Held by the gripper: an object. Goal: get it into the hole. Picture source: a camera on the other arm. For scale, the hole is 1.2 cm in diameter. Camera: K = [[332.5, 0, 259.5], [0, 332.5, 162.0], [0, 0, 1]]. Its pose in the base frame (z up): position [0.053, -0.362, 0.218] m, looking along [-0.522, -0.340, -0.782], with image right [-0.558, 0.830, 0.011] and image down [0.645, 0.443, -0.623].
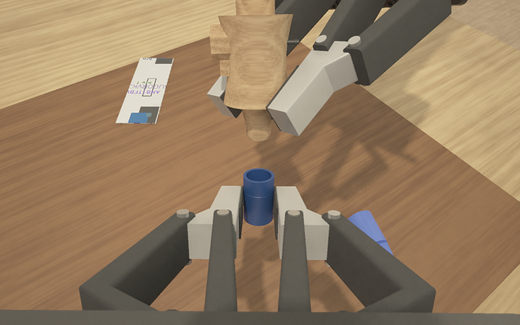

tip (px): (258,137)
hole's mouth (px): (258,175)
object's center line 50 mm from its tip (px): (255,19)
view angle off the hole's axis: 61.9 degrees
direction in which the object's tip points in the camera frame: [0.02, 0.91, 0.41]
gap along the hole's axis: 16.9 mm
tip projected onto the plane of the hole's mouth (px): (258,170)
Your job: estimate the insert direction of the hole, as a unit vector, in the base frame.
[0.36, 0.24, -0.90]
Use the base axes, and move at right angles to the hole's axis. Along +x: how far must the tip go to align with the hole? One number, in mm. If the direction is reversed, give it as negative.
3.6
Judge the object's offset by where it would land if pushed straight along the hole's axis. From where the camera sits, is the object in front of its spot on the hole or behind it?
behind
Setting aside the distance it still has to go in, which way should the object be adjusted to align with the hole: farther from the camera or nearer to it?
Nearer
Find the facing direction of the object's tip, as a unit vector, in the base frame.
[0.37, 0.28, -0.89]
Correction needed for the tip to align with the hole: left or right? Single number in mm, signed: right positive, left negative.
0.3
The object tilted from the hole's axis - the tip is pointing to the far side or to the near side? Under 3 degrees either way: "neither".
neither
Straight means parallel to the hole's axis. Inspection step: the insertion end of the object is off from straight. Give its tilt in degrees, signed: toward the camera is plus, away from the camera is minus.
2.0°
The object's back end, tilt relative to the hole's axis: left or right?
left
